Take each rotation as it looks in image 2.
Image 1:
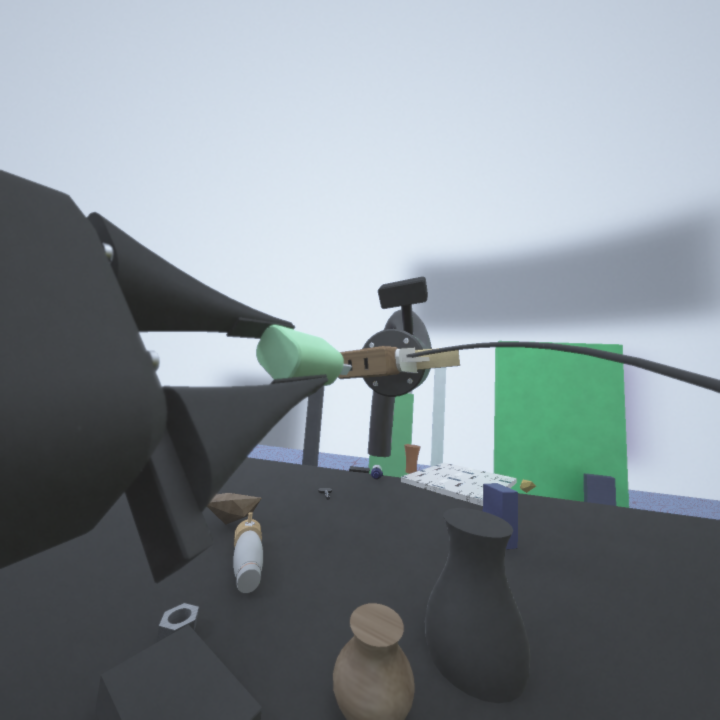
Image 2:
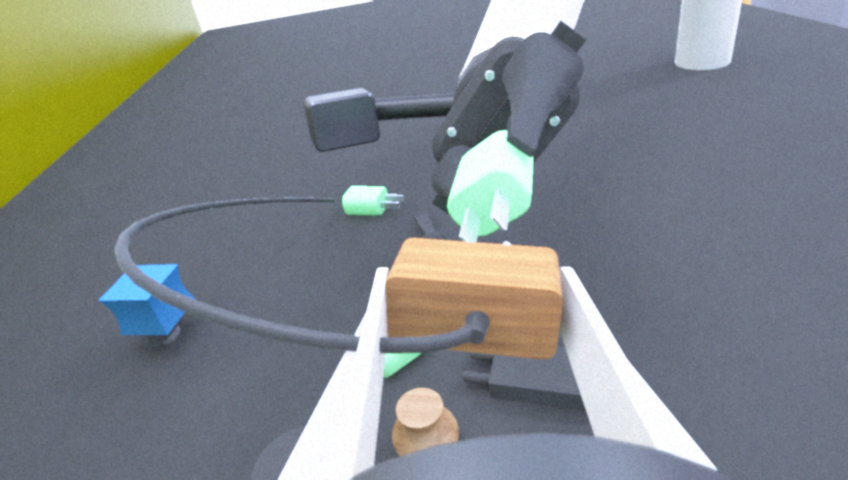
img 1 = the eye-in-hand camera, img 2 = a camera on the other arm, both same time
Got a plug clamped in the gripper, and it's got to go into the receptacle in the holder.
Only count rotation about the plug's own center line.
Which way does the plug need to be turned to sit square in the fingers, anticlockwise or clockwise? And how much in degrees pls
18° anticlockwise
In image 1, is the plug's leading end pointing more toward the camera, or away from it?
away
